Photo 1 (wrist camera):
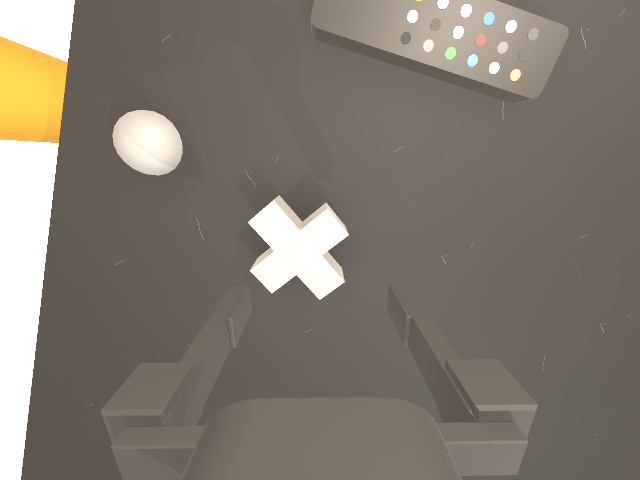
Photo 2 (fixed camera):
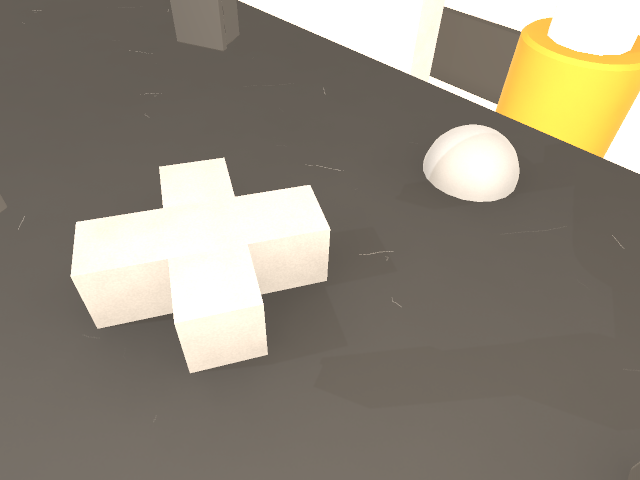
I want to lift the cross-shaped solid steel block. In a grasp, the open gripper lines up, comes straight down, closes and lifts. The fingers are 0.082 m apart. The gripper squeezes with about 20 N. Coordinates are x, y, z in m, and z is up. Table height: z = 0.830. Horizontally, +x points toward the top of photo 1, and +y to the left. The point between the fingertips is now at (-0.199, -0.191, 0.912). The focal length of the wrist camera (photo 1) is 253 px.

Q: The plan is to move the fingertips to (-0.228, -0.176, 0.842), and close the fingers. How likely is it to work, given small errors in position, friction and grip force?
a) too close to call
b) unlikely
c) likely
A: b

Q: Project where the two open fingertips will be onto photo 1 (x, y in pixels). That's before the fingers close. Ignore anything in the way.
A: (256, 285) and (347, 284)

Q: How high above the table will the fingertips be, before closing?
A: 0.012 m
